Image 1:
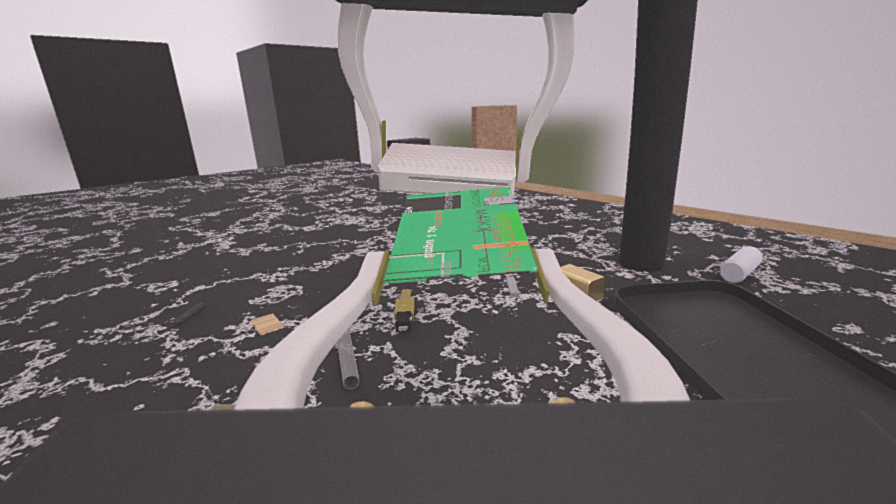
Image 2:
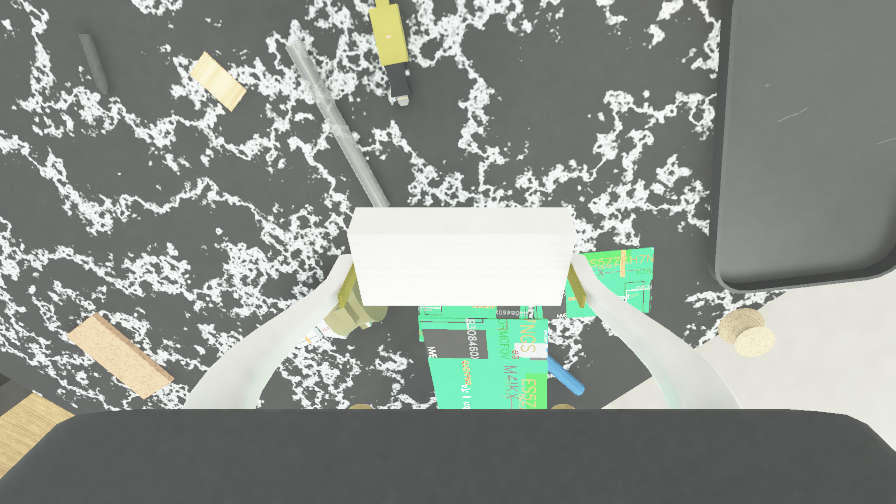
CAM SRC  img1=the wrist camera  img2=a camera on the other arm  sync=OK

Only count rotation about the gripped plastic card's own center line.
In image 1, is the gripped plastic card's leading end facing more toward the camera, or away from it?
Away
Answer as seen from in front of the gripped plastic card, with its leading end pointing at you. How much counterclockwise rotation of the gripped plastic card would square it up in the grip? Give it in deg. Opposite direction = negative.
4.0
